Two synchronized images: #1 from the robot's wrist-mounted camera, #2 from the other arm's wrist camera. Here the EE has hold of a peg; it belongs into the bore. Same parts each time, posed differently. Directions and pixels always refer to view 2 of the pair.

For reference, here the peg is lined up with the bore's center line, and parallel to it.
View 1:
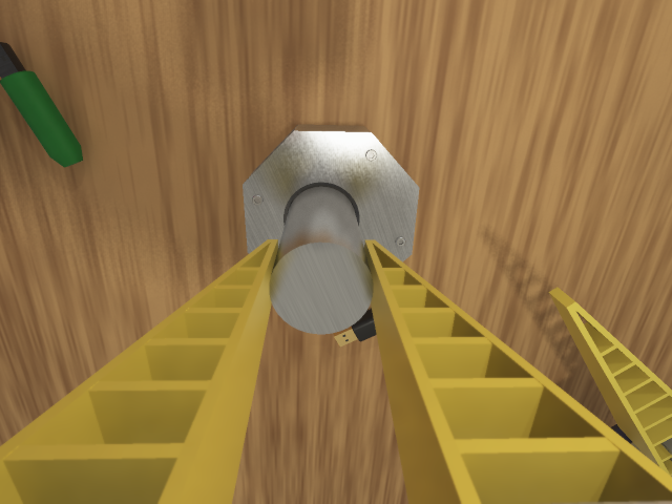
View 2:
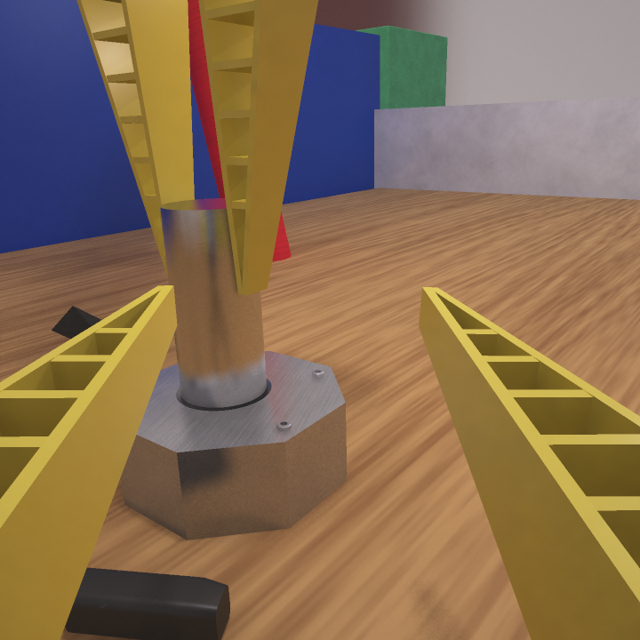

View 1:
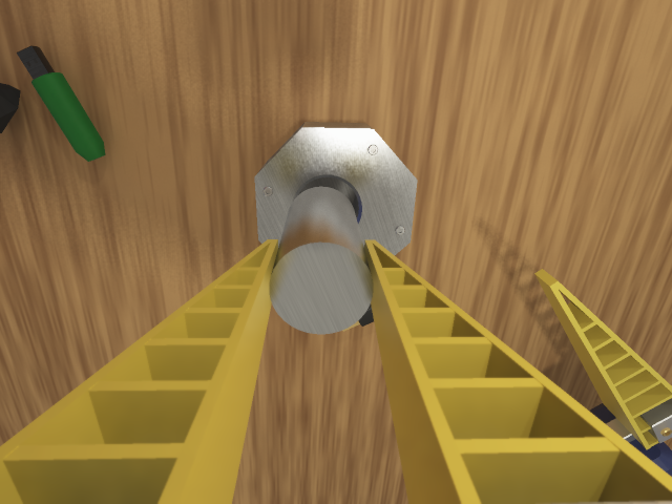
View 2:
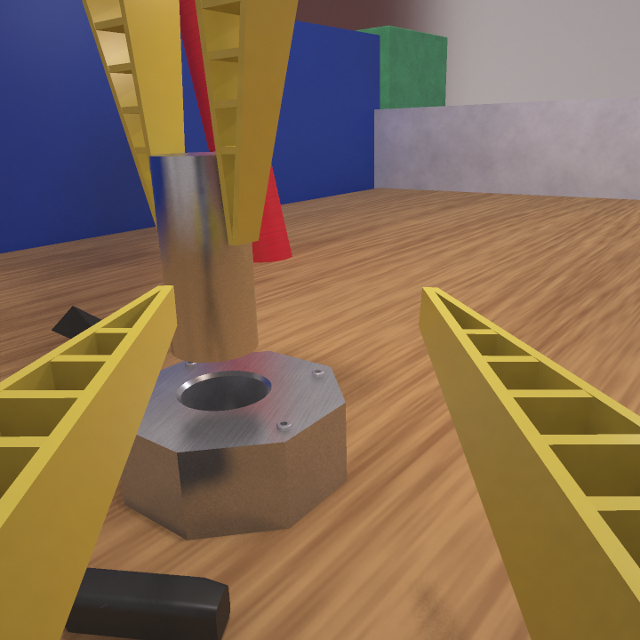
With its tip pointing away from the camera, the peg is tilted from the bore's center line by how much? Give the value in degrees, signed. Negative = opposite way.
0
